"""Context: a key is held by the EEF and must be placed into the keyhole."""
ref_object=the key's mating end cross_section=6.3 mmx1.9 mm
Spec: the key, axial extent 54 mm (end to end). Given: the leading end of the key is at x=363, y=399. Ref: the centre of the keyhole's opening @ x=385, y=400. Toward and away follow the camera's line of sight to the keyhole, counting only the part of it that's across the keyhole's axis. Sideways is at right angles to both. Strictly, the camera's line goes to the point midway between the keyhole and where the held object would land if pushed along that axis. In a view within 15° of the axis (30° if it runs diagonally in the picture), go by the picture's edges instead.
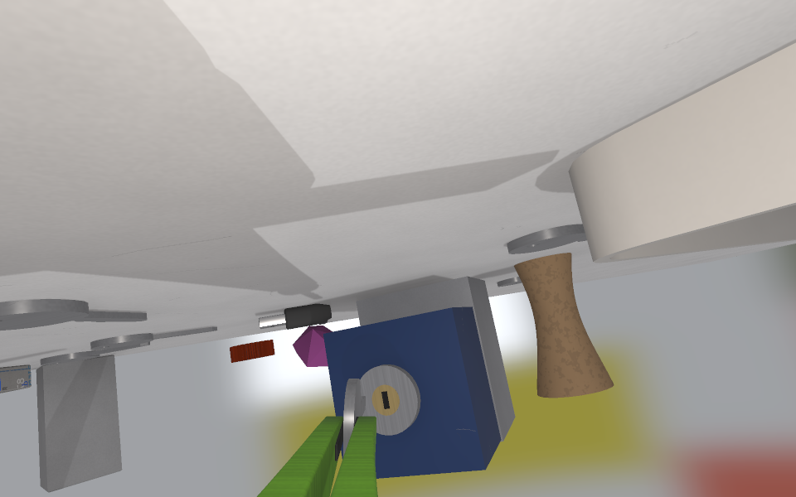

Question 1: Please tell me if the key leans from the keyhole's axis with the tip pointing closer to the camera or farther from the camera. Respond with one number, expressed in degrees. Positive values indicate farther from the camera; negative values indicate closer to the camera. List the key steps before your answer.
Tip at x=363, y=399
50 mm back along its center line: x=350, y=427
If it were straight, that would be at x=289, y=434
The difference has a component of 52.7 px closer to the camera
At about 3.08 px/mm, that's 52.7 / 3.08 = 17.1 mm
Its back end leans asin(17.1 / 50) = 20° that way, so its tip points farther from the camera
Answer: 20
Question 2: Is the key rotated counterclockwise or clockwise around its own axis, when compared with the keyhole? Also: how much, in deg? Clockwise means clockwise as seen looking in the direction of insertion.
11 degrees clockwise
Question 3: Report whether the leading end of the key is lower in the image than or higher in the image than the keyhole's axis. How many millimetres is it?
3.9 mm higher
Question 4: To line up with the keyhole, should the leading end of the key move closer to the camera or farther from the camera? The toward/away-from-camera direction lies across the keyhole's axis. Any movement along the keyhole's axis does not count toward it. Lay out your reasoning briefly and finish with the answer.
Tip at x=363, y=399, keyhole at x=385, y=400
Gap along the axis ≈ 12.4 mm
Pushed straight in, it lands at x=376, y=393
Its miss has a component of 6.2 px farther from the camera
Scale that way ≈ 2.22 px/mm
Offset = 6.2 / 2.22 = 2.8 mm
Answer: closer
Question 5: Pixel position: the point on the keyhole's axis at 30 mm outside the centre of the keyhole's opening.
x=352, y=417
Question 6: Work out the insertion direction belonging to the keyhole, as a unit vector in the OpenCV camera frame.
[0.36, 0.11, 0.93]
